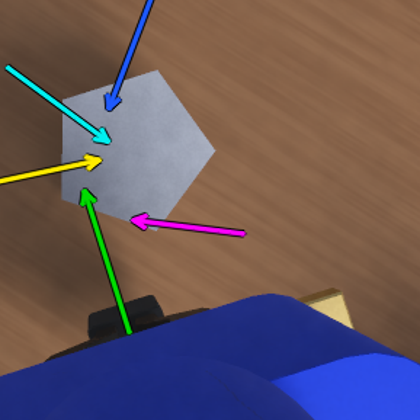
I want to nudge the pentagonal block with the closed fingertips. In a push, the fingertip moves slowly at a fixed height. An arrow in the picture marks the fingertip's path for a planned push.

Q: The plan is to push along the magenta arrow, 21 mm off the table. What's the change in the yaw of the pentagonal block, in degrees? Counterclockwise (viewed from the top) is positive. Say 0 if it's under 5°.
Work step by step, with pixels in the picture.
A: The push goes from (243, 233) to (133, 220).
In the picture, it goes mostly left.
The center of mass is at (128, 153).
The push's line passes below the center of mass.
Pushing left, below the center of mass, turns it clockwise.
Answer: -36
